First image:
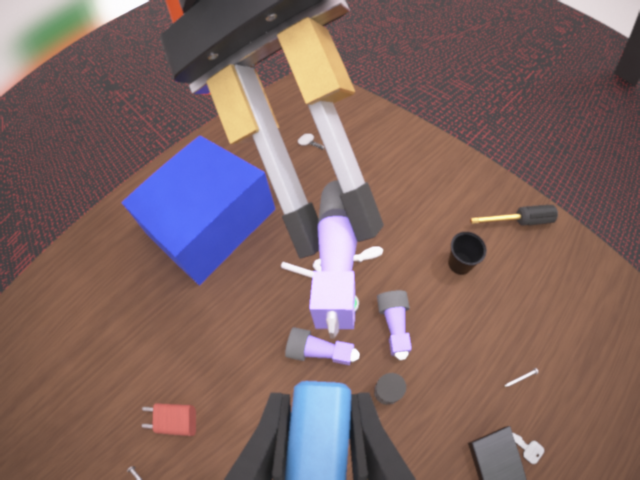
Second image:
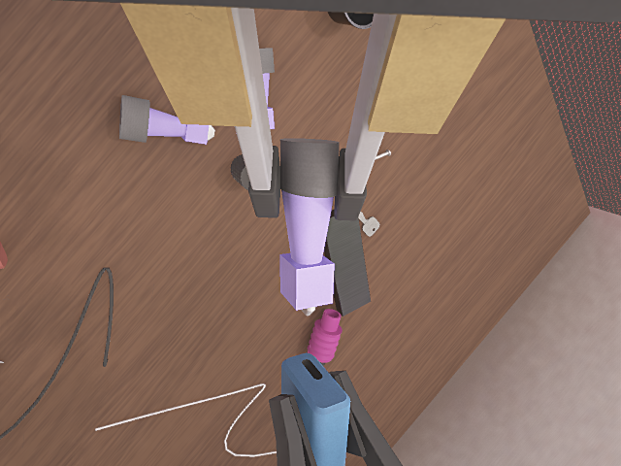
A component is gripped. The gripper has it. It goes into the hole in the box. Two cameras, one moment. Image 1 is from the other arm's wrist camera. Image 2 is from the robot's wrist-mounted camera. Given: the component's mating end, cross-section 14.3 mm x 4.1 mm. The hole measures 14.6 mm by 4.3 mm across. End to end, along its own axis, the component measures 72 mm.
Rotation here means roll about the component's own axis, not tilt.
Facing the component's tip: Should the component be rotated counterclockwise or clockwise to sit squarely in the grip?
Counterclockwise
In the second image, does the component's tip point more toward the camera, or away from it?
Away
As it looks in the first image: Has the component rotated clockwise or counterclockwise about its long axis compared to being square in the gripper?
Clockwise
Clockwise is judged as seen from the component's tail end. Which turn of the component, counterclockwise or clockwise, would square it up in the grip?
Clockwise
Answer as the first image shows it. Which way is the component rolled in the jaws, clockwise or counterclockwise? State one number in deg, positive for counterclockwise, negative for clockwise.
-24
